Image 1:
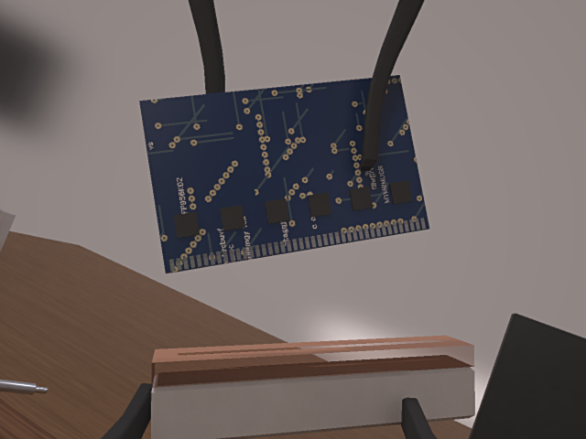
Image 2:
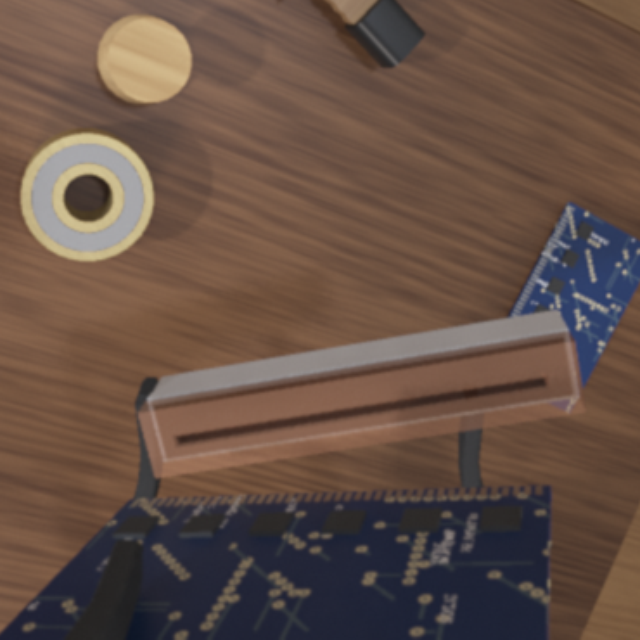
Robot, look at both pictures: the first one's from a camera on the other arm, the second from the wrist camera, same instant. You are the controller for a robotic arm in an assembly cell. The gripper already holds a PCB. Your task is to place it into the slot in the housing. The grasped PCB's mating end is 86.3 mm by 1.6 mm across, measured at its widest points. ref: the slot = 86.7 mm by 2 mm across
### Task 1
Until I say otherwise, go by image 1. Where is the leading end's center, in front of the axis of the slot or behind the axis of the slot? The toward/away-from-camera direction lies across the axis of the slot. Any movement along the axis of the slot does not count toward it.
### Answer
In front
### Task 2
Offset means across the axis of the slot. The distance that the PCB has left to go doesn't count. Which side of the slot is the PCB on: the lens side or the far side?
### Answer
the lens side
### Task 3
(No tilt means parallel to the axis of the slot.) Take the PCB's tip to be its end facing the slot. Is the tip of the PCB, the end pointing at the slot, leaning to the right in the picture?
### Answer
Yes
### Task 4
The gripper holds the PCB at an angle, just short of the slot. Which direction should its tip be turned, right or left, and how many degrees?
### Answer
Left, 10 degrees
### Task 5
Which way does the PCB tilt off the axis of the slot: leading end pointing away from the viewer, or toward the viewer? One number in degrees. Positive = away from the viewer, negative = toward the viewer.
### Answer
-1
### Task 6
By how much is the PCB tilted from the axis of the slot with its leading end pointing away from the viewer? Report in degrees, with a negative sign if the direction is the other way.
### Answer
-1
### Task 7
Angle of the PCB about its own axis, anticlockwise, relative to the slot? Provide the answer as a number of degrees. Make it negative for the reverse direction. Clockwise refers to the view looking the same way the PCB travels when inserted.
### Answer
-2
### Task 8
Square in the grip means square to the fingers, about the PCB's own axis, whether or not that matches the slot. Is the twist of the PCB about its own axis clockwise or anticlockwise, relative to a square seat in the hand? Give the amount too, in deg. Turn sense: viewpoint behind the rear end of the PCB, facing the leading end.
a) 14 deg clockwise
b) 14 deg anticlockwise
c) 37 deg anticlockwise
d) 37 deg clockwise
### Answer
b
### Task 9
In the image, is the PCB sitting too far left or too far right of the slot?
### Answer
Left
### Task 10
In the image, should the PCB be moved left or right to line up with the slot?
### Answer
Right
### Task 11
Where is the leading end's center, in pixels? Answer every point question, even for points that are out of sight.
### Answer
(304, 250)
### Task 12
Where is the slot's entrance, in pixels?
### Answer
(317, 347)
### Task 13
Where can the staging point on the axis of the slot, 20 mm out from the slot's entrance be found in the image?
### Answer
(317, 284)
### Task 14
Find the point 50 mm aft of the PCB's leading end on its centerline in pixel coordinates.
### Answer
(278, 98)
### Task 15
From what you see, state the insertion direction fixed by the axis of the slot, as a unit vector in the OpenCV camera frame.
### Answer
[0.00, 1.00, -0.04]
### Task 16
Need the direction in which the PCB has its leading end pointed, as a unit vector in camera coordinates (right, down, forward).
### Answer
[0.17, 0.98, -0.07]
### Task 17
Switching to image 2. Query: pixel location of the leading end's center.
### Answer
(326, 495)
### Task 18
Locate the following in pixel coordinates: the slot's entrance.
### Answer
(355, 412)
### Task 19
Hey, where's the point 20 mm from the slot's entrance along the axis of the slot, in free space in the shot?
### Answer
(351, 452)
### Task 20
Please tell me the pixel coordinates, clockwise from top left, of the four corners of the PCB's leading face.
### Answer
(139, 498), (538, 484), (539, 492), (140, 505)
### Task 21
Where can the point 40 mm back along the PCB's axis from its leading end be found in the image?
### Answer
(262, 614)
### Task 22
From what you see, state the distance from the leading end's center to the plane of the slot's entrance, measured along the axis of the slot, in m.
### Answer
0.0312 m
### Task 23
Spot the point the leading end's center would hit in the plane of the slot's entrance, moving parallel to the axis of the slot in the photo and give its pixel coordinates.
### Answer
(337, 427)
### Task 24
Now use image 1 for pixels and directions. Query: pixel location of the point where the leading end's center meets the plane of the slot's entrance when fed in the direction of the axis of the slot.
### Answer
(304, 349)
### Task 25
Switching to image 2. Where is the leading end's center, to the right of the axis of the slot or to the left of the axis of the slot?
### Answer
Left
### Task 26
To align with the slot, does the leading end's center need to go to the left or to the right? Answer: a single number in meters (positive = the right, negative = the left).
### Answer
+0.0039
